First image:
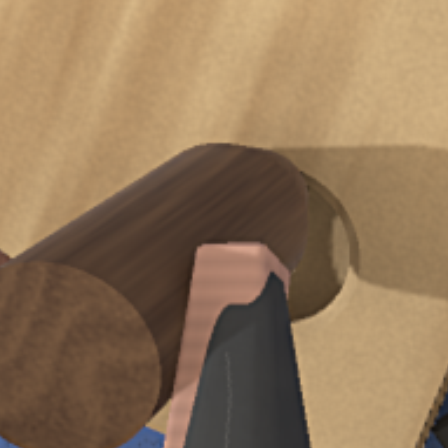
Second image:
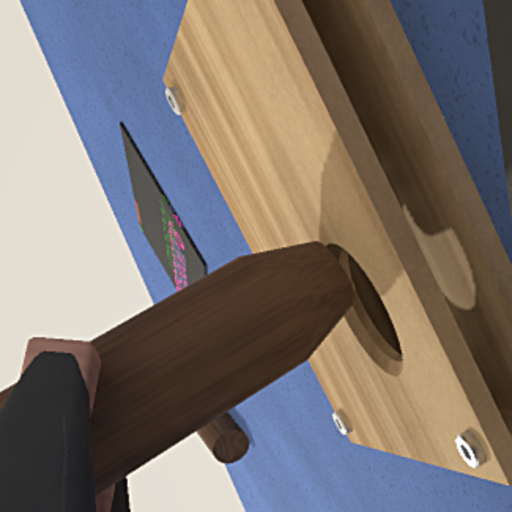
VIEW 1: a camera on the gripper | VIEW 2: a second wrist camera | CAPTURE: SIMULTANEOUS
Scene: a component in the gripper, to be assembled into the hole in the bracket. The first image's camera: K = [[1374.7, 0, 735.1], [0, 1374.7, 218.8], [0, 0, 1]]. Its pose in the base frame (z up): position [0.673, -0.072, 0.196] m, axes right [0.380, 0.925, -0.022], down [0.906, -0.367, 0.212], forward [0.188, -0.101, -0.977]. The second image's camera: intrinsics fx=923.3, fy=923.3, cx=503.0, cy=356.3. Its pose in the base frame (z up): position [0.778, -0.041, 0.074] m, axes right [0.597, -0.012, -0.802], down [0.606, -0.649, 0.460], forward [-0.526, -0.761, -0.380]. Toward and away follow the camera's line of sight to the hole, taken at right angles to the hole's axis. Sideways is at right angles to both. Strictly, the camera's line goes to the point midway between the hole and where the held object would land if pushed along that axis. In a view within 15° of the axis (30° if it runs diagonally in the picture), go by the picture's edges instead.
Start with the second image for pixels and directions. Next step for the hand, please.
Tilt the component's tail end 5 deg up in the image and 2 deg away from the camera, pivoting on its leading end. Move the component 7.1 mm down in the image and 2.7 mm toward the camera. Then push it straight in.
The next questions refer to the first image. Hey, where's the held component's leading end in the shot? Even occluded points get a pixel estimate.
[261, 193]
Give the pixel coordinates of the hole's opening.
[268, 253]
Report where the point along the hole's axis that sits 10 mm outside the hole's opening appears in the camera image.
[237, 274]
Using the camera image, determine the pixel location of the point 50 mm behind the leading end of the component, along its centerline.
[57, 359]
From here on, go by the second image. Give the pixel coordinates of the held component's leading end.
[332, 273]
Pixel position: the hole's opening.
[362, 311]
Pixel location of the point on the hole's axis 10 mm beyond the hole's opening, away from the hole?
[304, 340]
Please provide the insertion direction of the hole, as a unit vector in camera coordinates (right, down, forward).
[0.80, -0.46, 0.38]
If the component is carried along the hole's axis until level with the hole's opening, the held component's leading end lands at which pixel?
[336, 271]
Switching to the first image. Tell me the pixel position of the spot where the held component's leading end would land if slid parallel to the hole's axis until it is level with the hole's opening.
[263, 192]
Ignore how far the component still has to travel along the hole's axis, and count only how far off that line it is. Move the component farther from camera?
Yes
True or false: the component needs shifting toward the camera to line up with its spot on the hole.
False
